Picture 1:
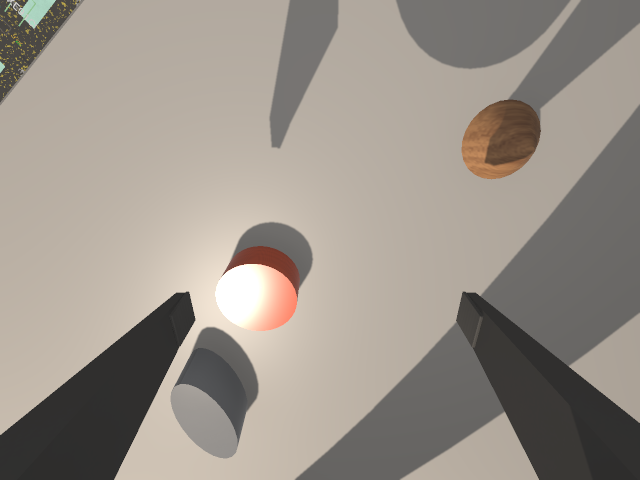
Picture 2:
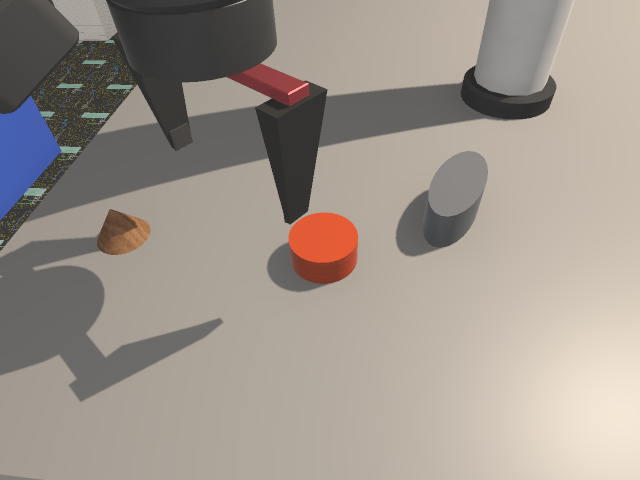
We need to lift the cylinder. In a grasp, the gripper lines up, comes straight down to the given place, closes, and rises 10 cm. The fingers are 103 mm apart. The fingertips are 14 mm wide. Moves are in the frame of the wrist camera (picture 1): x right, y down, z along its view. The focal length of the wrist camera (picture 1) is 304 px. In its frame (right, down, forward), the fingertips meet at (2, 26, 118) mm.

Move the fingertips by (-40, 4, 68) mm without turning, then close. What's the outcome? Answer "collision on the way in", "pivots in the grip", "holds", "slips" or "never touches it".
holds

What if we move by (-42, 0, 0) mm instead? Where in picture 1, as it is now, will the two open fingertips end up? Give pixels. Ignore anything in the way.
(86, 305) and (350, 306)

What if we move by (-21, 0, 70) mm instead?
(205, 280) and (372, 280)

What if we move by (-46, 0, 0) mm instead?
(75, 305) and (339, 306)

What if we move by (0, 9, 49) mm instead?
(229, 302) and (418, 302)

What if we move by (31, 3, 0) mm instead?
(272, 312) and (539, 312)

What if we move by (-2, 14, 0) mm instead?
(187, 342) and (453, 343)

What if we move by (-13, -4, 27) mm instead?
(189, 285) and (405, 285)

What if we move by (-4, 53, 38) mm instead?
(215, 393) and (416, 394)
